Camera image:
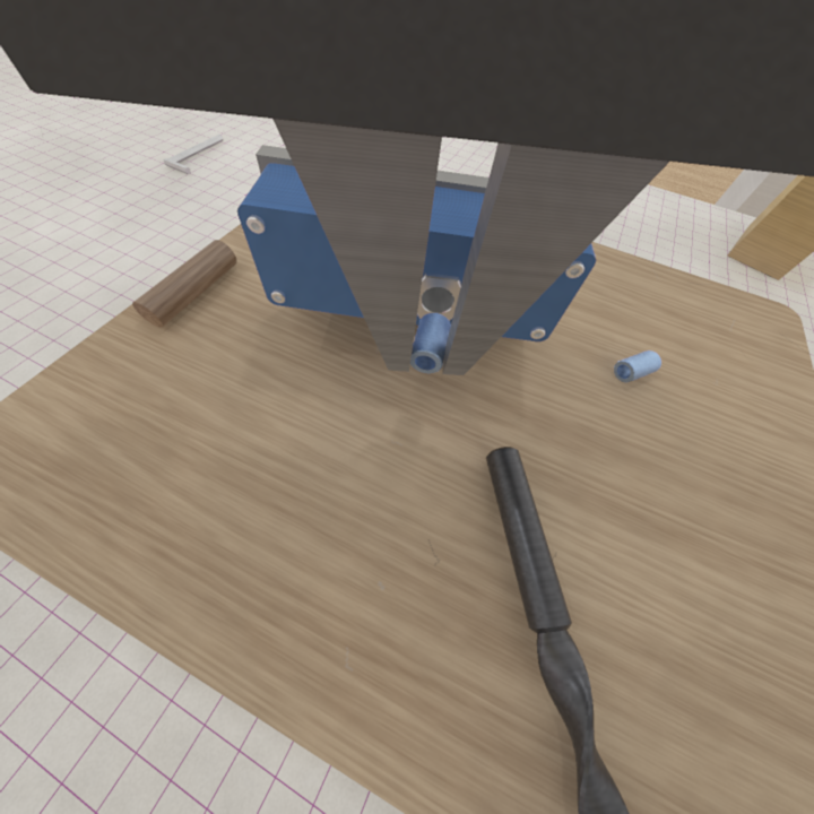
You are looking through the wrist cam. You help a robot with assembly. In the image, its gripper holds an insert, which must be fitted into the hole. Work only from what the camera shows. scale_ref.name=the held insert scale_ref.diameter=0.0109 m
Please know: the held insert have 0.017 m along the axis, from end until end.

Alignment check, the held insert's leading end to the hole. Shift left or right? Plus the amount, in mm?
0.0 mm
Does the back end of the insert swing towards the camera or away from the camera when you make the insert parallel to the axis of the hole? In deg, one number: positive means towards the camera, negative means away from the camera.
-1
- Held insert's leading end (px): (435, 325)
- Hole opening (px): (437, 301)
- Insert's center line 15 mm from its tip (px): (426, 358)
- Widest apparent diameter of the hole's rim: 32 px
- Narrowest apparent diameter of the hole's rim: 25 px
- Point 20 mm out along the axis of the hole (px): (433, 342)
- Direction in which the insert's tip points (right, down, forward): [0.23, -0.82, 0.52]
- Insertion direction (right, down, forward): [0.11, -0.85, 0.52]
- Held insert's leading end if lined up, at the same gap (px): (435, 325)
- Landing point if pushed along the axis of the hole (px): (437, 300)
